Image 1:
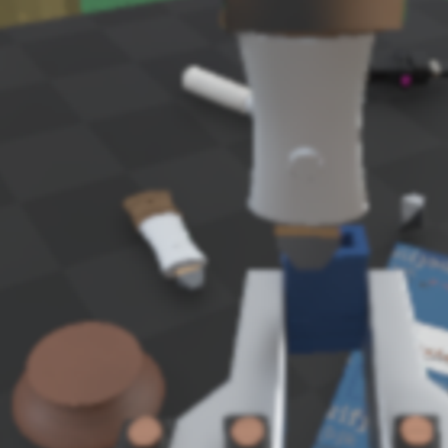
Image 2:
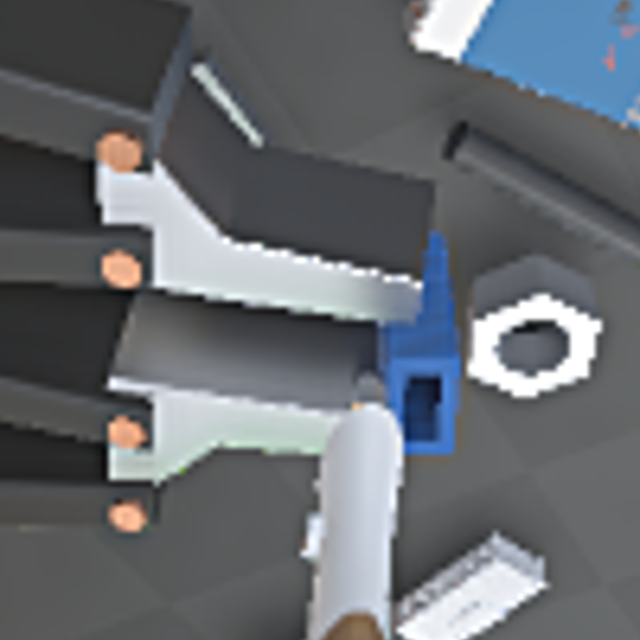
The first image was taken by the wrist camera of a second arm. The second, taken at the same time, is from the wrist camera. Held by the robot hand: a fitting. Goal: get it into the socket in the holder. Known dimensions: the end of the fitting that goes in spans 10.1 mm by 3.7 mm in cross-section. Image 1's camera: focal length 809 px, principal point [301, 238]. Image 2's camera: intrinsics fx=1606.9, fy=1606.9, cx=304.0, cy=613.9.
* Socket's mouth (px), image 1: [324, 241]
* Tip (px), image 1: [309, 265]
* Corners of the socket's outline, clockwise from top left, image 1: [293, 235], [353, 232], [356, 247], [295, 250]
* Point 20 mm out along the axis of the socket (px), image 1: [326, 143]
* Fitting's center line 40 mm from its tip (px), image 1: [305, 56]
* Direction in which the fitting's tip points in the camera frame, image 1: [0.02, 0.72, 0.69]
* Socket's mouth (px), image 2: [421, 408]
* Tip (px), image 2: [366, 389]
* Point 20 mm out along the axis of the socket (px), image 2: [433, 531]
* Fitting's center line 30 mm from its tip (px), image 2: [351, 576]
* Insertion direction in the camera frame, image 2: [-0.02, -0.75, 0.66]
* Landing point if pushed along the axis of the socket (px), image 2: [366, 387]
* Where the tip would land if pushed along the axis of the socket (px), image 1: [309, 266]
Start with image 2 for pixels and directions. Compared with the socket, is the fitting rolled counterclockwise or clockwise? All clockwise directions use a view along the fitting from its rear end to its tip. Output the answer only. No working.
Clockwise
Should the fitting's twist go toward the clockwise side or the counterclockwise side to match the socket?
counterclockwise
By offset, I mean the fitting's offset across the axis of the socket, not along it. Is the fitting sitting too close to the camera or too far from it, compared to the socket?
Too close
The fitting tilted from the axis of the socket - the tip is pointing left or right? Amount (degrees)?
Right, 5 degrees
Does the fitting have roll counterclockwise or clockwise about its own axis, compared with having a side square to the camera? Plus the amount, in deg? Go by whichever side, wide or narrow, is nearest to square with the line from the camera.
Clockwise, 6 degrees
